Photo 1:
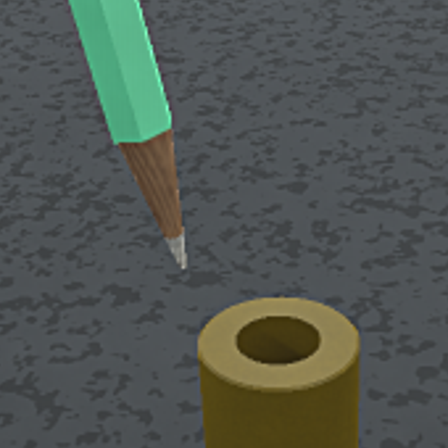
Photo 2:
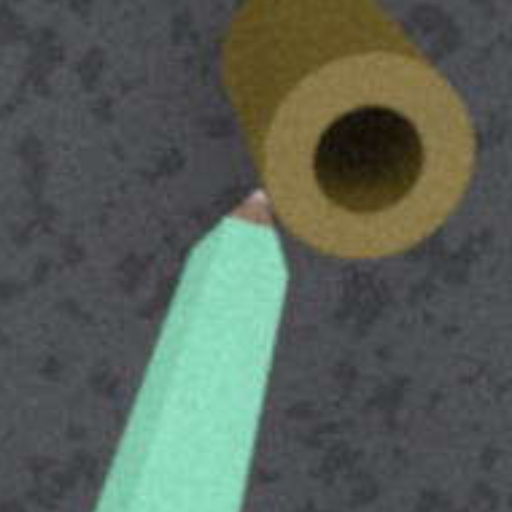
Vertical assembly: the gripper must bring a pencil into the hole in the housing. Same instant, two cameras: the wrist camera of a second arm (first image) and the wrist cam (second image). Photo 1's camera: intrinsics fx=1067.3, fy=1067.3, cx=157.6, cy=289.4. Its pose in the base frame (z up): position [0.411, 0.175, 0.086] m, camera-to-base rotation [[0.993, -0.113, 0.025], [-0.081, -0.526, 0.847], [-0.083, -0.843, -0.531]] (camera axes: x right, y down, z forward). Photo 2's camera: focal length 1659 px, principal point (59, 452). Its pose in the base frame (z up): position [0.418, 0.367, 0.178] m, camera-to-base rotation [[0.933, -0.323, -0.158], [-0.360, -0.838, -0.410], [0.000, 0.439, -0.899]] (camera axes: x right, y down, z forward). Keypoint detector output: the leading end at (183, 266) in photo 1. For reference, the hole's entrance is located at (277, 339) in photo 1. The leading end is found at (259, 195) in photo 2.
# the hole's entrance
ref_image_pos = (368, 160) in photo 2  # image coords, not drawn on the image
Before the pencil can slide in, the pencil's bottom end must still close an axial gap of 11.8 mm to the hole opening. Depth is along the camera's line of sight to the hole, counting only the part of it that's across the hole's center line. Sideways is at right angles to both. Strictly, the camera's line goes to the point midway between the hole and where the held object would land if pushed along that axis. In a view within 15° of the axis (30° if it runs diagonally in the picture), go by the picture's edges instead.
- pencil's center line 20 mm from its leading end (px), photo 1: (146, 143)
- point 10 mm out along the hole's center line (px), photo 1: (276, 283)
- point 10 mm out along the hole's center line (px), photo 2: (383, 186)
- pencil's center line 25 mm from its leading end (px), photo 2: (236, 273)
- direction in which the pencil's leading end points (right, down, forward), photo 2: [0.19, -0.43, 0.88]
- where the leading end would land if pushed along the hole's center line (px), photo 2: (248, 164)
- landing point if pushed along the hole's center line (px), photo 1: (188, 332)
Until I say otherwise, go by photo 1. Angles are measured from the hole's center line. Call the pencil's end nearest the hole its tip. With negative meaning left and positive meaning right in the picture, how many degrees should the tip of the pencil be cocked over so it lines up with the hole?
-11°
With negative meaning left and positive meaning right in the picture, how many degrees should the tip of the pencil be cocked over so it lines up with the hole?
-11°
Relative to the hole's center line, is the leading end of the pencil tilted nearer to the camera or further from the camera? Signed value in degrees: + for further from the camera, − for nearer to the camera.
-3
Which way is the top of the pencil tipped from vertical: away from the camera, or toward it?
away
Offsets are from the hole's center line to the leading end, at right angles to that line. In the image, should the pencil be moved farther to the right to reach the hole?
Yes
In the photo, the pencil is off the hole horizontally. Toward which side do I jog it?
The right side
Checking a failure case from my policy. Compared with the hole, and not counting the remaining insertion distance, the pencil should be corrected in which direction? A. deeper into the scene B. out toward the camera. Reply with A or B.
B
